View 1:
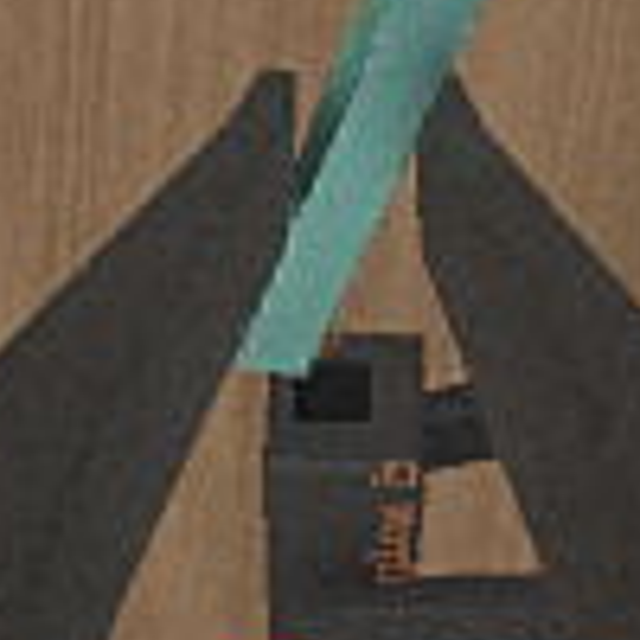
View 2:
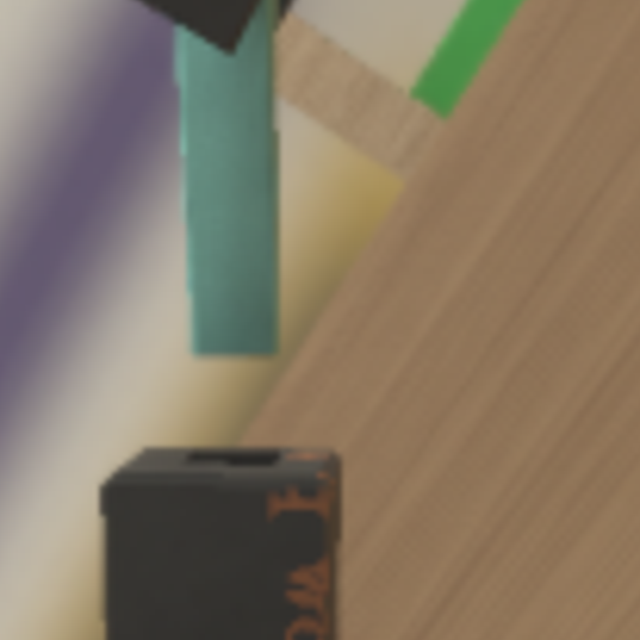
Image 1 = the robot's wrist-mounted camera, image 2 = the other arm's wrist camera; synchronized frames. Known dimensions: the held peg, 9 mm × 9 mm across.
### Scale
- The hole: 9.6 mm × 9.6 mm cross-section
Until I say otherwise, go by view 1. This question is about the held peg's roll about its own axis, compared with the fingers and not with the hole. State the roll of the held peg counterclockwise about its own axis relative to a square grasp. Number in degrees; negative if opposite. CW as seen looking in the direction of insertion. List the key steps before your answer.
Across its leading end, its midline runs from [234, 338] to [306, 347]
Square in the fingers, that would run from [234, 335] to [306, 350]
So it's rolled about 5° counterclockwise
Answer: 5

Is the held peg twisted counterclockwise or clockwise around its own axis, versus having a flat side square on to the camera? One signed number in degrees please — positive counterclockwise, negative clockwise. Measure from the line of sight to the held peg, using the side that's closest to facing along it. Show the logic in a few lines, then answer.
Across its leading end, its midline runs from [234, 338] to [306, 347]
Square to the camera, that would run from [236, 328] to [304, 357]
So it's rolled about 20° counterclockwise
Answer: 20

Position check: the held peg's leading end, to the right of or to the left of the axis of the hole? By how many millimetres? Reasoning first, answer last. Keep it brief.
Leading end at [270, 343], hole at [332, 391]
Gap along the axis ≈ 10.8 mm
Pushed straight in, it lands at [272, 394]
Its miss has a component of 60.7 px left
Scale that way ≈ 7.85 px/mm
Offset = 60.7 / 7.85 = 7.7 mm
Answer: left, 7.7 mm

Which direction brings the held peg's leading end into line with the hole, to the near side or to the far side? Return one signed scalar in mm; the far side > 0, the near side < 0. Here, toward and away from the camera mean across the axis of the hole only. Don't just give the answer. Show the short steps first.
View 1: leading end at [270, 343], hole at [332, 391]
View 2: leading end at [236, 342], hole at [233, 457]
Let g be the gap along the axis, d the offset away from view 1's camera, and s the offset to the right in view 1
s ≈ -7.7 mm
In view 1 it looks 5.7 mm out along the axis: 0.58 g + 0.81 d + 0.03 s = 5.7
In view 2 it looks 11.8 mm out along the axis: 0.99 g - 0.01 d - 0.14 s = 11.8
Solving: g = 10.8 mm, d = -0.4 mm
Answer: 0.4

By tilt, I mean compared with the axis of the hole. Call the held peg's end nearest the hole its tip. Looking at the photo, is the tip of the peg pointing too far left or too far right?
It's pointing too far left.

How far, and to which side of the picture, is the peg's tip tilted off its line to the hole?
16° to the left

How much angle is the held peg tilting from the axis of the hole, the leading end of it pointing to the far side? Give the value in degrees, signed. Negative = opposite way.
0

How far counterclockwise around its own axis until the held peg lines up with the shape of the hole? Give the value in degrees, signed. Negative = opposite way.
-5
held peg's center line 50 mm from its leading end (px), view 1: [397, 52]
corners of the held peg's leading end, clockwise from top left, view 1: [234, 308], [304, 318], [307, 377], [235, 368]
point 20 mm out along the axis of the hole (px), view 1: [334, 292]
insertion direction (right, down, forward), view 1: [-0.01, 0.64, 0.76]
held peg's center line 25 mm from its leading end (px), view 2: [229, 86]
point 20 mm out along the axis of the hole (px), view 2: [233, 251]
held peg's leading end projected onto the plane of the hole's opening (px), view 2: [236, 447]

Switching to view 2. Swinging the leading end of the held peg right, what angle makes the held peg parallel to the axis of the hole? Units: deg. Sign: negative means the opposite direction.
-2

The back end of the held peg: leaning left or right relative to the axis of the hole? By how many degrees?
left, 2°
